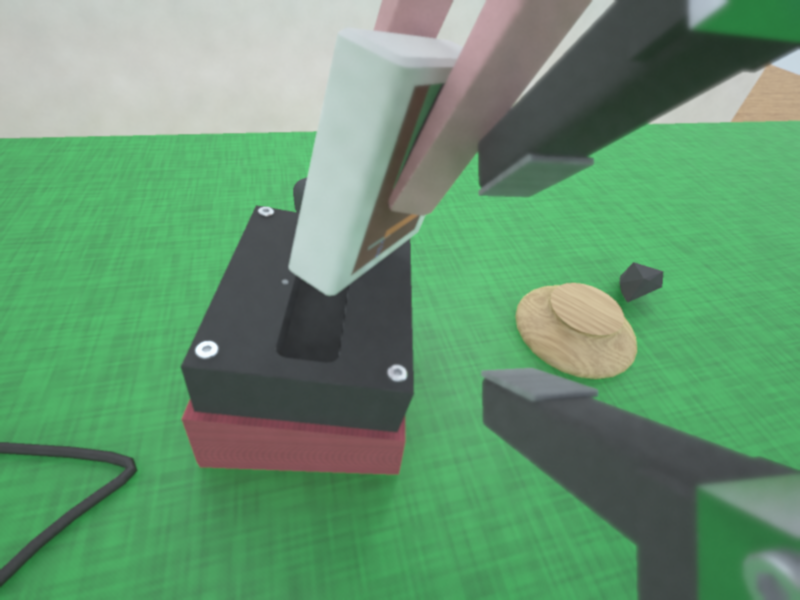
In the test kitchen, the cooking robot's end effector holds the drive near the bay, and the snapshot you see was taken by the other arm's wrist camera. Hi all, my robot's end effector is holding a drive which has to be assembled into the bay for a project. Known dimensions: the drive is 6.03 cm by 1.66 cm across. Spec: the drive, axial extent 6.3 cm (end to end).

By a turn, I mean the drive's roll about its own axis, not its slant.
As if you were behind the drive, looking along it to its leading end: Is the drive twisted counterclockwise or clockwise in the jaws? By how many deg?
Counterclockwise, 31°

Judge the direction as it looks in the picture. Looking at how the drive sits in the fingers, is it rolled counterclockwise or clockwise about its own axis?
Counterclockwise

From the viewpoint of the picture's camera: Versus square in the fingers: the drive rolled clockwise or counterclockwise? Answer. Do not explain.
Counterclockwise

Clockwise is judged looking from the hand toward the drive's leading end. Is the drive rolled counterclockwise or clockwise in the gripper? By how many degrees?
Counterclockwise, 31°
